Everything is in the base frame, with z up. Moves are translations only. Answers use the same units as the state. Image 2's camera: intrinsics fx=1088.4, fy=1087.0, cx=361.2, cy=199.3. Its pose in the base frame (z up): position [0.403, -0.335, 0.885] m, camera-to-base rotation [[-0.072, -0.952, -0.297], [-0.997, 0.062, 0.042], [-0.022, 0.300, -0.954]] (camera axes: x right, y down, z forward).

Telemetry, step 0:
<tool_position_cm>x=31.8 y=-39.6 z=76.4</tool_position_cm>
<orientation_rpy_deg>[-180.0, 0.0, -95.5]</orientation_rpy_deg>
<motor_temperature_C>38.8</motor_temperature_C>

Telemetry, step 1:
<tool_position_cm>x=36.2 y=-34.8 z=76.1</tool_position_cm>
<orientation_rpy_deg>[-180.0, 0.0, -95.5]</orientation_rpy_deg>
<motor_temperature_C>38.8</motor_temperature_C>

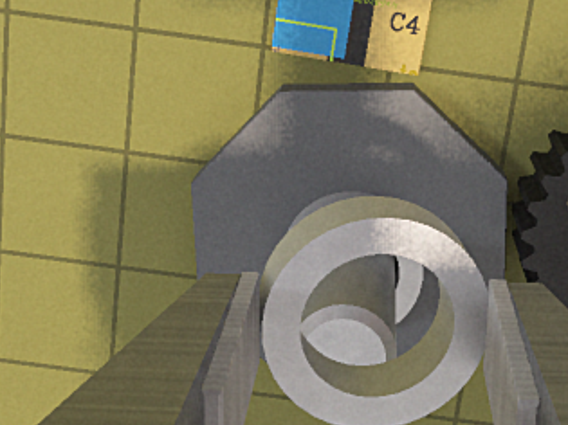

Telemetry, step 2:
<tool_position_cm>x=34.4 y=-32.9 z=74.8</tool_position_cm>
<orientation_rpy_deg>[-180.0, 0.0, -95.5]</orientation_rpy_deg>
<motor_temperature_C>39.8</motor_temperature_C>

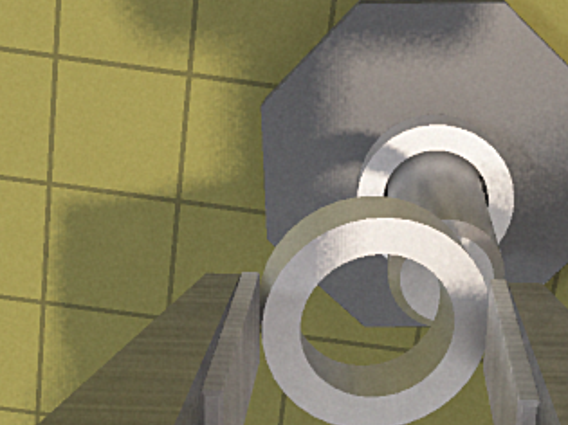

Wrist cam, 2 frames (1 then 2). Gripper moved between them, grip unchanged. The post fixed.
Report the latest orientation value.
[-180.0, 0.0, -95.5]
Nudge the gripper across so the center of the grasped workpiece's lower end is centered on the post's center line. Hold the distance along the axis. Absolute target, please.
x=33.8 y=-34.1 z=74.8
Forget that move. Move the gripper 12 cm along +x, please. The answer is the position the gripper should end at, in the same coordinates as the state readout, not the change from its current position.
x=46.4 y=-32.9 z=74.8
